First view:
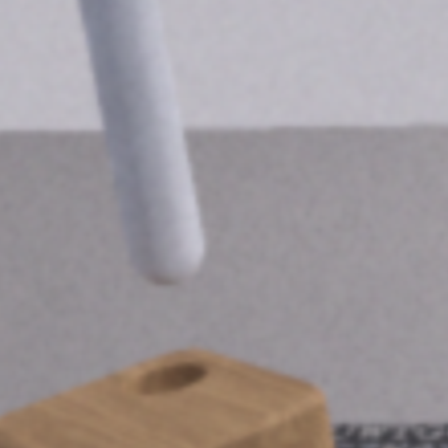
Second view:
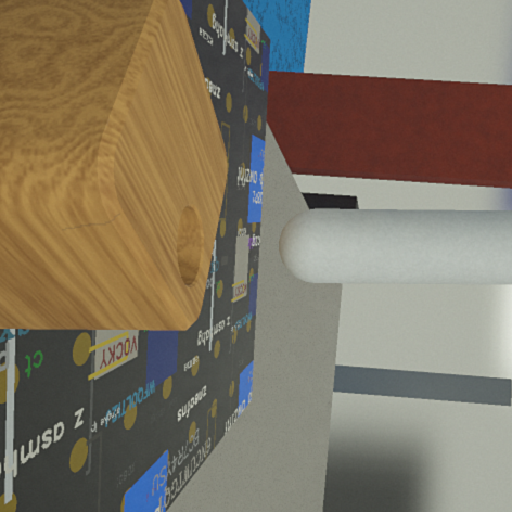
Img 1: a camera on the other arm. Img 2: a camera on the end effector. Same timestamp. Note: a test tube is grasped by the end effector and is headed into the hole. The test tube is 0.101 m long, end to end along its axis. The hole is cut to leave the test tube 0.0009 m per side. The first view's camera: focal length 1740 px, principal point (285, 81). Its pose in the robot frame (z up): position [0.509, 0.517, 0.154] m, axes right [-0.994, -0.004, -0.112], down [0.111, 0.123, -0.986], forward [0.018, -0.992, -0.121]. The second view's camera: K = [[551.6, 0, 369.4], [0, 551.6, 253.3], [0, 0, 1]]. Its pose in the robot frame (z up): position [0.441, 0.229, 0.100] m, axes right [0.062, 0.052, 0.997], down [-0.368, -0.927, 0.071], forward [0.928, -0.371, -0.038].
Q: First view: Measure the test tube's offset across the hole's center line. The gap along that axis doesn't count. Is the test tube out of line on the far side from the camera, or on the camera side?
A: On the camera side, 2.7 mm.
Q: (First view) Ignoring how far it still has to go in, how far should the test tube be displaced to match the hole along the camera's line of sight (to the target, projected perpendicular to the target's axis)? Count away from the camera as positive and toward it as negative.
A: +2.7 mm
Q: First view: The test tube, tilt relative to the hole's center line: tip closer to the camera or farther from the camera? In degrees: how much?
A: 0°
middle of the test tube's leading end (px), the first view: (172, 283)
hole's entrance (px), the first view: (166, 377)
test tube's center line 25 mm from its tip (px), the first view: (148, 158)
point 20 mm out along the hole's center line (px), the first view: (147, 280)
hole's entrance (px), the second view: (191, 245)
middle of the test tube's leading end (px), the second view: (279, 245)
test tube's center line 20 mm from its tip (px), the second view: (381, 246)
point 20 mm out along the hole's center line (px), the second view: (288, 246)
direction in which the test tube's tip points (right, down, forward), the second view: [-1.00, -0.01, 0.00]
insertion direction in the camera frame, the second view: [-1.00, -0.01, 0.00]
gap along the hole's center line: 19.1 mm
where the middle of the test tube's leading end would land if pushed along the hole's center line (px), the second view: (182, 244)
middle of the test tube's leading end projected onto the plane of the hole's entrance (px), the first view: (190, 377)
